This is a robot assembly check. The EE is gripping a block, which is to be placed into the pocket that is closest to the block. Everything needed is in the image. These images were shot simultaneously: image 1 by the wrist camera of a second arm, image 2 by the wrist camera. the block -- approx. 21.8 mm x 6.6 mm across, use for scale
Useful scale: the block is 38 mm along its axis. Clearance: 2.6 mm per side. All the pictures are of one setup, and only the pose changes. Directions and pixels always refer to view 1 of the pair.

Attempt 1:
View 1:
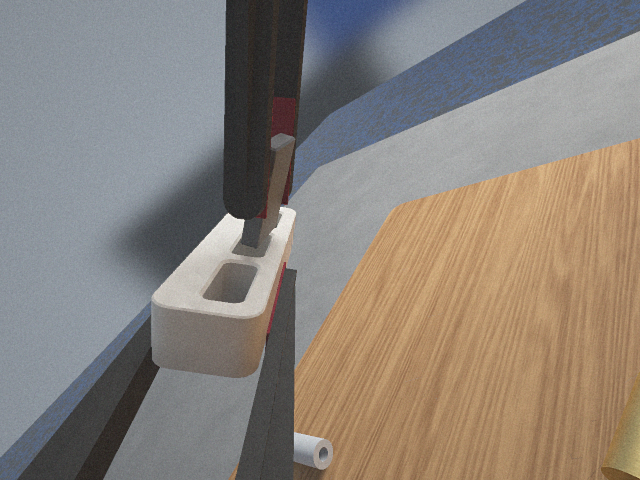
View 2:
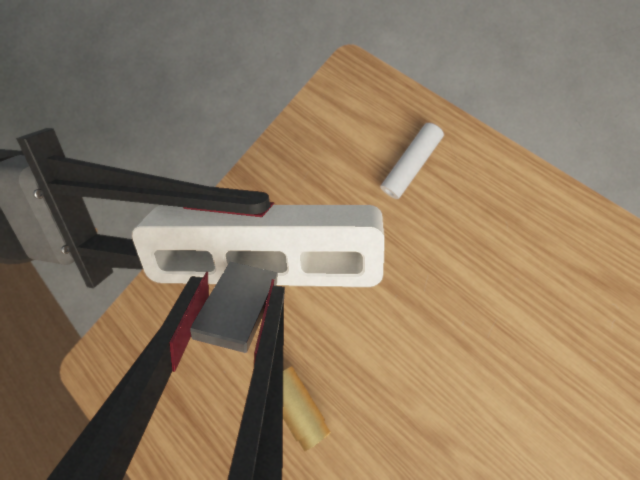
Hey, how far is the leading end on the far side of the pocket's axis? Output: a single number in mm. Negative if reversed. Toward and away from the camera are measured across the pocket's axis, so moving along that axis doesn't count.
-0.6
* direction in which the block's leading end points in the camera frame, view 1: [-0.25, 0.85, 0.46]

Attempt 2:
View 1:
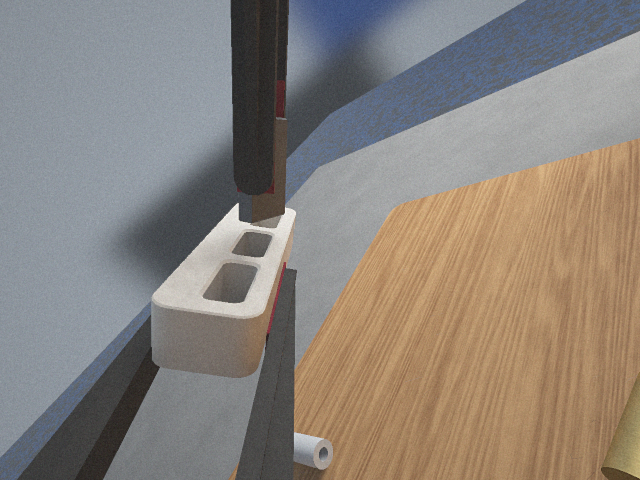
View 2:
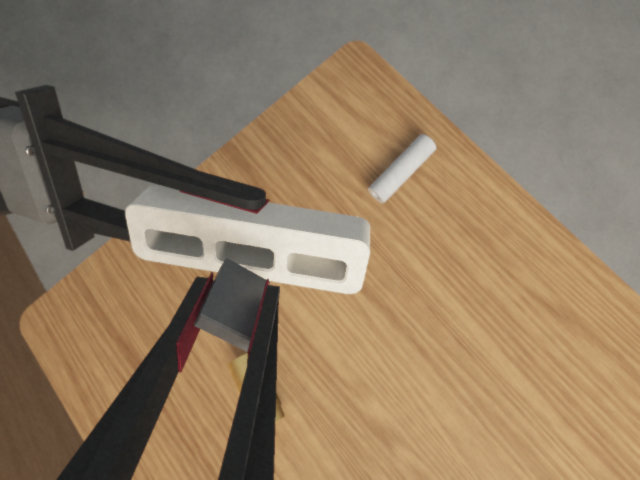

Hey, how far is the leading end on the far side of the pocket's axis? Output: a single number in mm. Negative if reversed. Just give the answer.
2.9
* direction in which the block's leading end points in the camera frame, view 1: [-0.05, 0.96, 0.27]
